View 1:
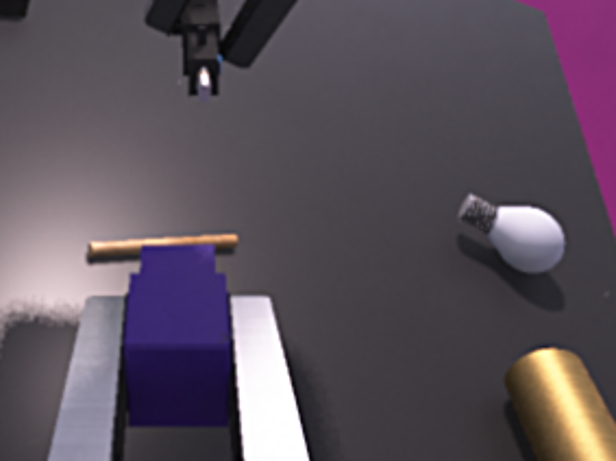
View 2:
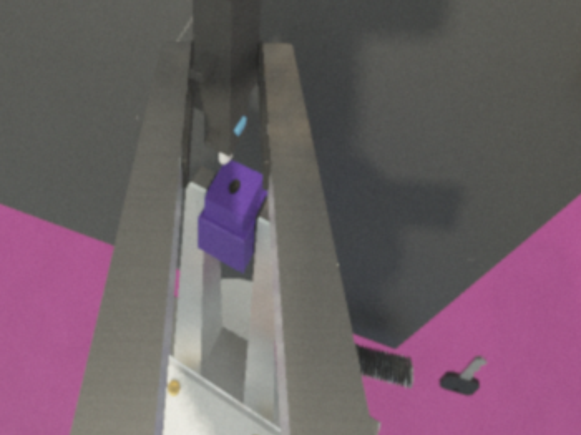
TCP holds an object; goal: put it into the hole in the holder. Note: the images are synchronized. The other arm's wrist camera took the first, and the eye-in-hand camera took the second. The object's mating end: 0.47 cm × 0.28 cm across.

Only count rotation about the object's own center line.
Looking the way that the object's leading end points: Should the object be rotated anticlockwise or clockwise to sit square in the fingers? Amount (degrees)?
28.4 deg anticlockwise
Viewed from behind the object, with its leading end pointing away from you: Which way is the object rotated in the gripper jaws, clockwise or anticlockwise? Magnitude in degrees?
28.4 deg clockwise
